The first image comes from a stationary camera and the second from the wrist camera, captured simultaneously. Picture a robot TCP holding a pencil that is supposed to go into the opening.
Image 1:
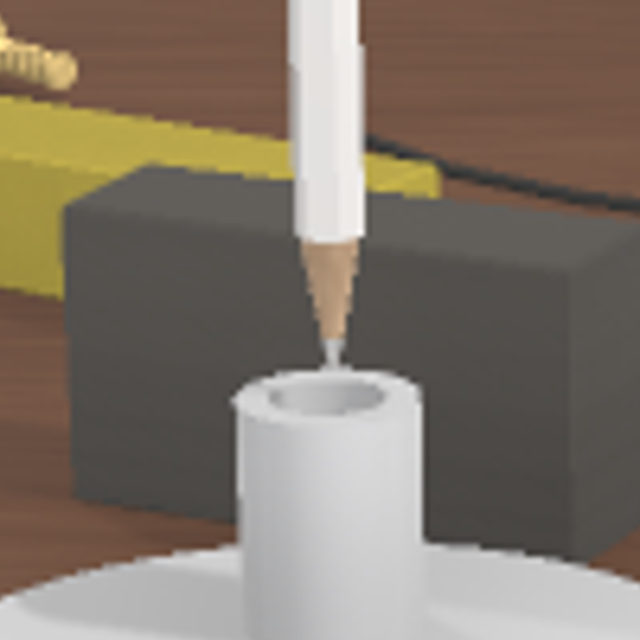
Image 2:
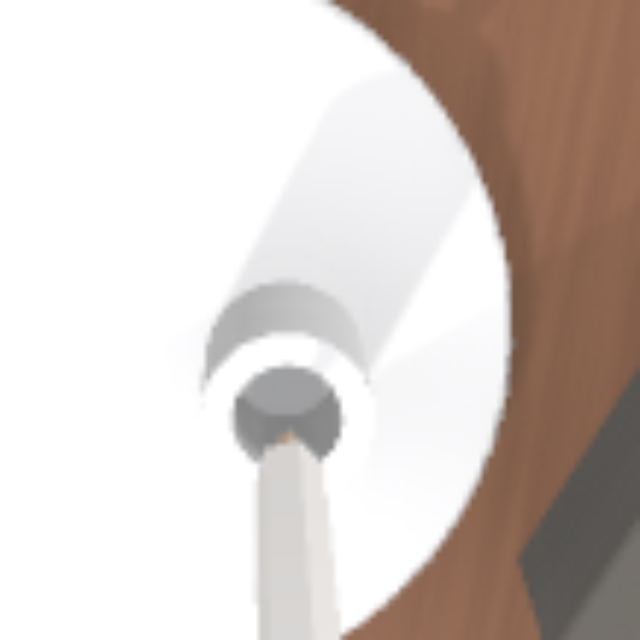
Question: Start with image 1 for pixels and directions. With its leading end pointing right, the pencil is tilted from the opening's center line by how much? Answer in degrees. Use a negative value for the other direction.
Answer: 0
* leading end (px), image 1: (333, 369)
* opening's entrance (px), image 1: (327, 397)
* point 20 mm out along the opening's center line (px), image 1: (322, 213)
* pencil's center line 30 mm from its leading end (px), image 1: (325, 91)
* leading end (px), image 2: (287, 433)
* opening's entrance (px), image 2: (287, 419)
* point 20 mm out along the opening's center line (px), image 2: (289, 473)
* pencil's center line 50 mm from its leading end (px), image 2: (296, 587)
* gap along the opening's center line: 3.0 mm
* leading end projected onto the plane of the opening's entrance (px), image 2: (287, 425)
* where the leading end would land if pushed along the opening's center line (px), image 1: (334, 396)
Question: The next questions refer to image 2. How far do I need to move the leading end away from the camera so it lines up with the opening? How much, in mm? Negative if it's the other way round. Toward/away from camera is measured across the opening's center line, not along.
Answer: -0.7
